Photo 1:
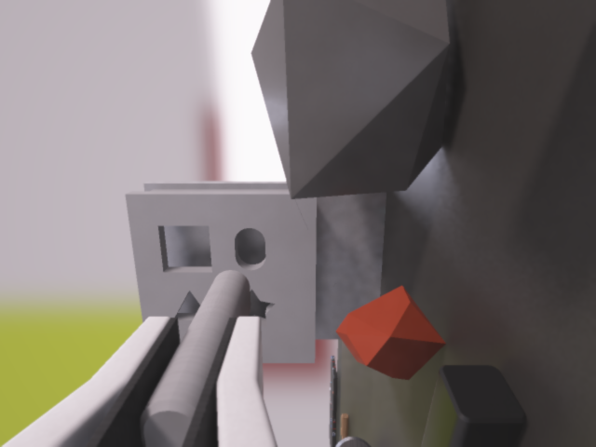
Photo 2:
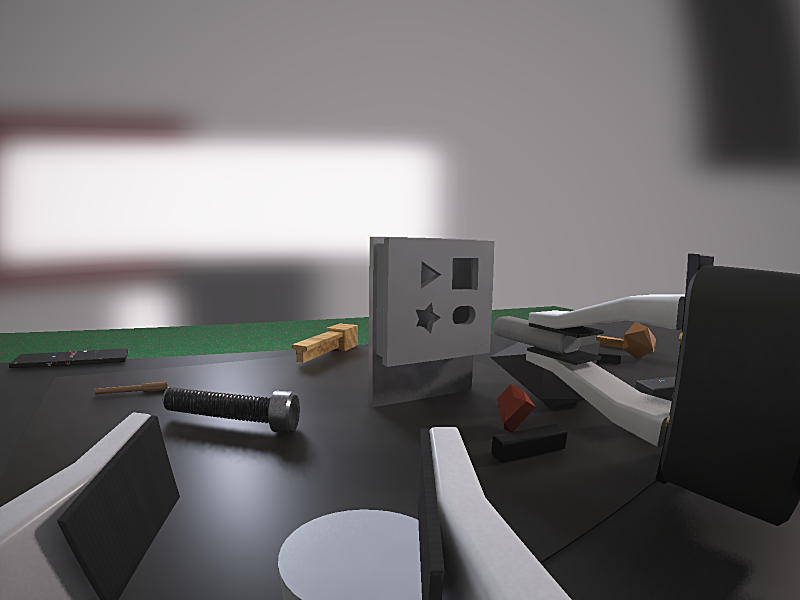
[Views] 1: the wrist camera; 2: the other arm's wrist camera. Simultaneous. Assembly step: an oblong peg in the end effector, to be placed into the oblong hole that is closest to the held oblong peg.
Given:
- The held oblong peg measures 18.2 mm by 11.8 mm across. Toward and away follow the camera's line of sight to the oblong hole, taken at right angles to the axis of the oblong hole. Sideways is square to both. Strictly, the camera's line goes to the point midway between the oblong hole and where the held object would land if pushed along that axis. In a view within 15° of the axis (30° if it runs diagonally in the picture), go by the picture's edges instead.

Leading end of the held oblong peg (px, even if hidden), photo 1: [232, 294]
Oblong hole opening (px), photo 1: [250, 249]
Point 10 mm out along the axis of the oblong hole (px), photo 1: [246, 258]
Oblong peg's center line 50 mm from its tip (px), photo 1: [182, 421]
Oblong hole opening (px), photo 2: [464, 315]
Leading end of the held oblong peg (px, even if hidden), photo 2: [503, 325]
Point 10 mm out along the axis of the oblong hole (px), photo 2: [473, 317]
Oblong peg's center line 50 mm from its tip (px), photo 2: [564, 341]
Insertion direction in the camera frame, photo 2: [-0.48, -0.12, 0.87]
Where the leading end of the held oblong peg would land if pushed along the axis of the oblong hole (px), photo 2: [464, 315]
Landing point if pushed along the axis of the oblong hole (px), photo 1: [250, 249]
